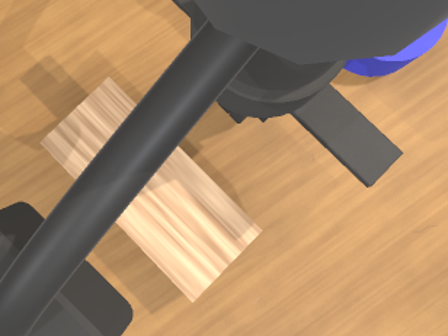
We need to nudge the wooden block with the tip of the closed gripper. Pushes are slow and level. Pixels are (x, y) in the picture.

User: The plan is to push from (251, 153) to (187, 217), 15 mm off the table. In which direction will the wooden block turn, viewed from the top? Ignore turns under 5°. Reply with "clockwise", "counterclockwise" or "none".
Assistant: clockwise
